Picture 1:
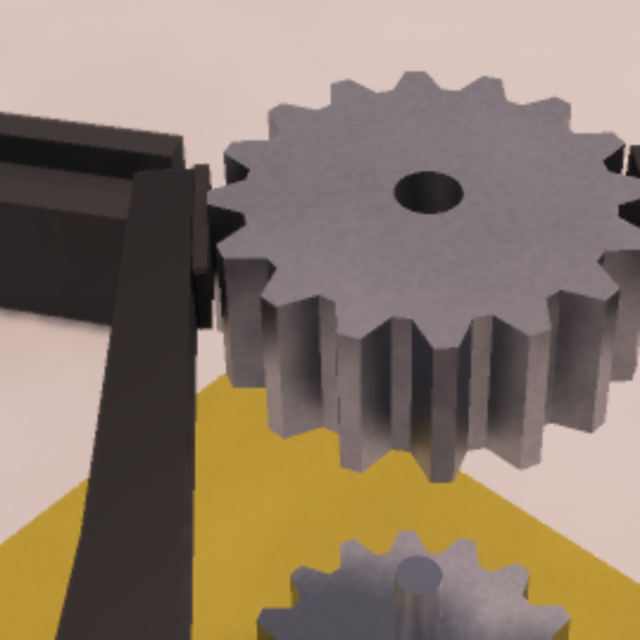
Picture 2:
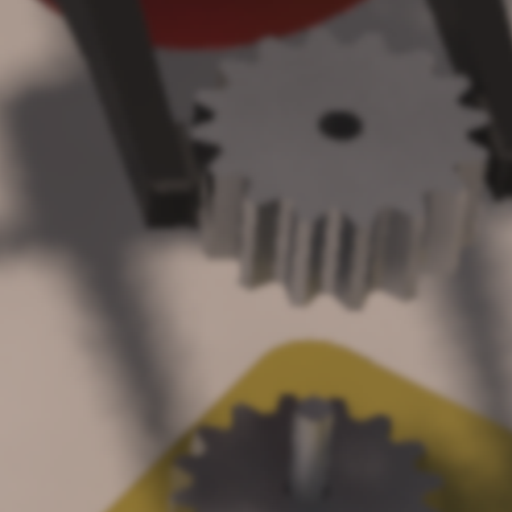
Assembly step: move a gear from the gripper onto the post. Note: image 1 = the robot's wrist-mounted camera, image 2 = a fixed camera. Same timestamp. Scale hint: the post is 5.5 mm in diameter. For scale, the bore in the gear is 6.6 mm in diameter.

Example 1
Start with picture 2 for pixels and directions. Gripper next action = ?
It's lined up and straight, so slide it straight on.
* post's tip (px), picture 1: (418, 574)
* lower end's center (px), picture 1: (426, 320)
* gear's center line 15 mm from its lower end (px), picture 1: (428, 203)
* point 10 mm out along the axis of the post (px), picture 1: (420, 517)
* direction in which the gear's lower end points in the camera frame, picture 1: [0.04, 0.84, 0.55]
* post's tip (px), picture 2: (314, 408)
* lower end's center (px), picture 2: (332, 210)
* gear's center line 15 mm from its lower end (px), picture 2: (340, 132)
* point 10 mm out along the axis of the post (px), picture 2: (319, 361)
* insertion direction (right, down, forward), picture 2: [-0.02, 0.66, 0.75]
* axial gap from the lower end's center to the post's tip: 40.1 mm
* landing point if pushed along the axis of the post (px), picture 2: (313, 406)
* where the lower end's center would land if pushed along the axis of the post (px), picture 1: (419, 578)
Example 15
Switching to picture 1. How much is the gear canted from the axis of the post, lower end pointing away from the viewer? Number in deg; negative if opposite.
0
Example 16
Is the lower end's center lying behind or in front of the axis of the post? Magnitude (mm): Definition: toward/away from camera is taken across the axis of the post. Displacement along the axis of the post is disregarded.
in front, 0.4 mm
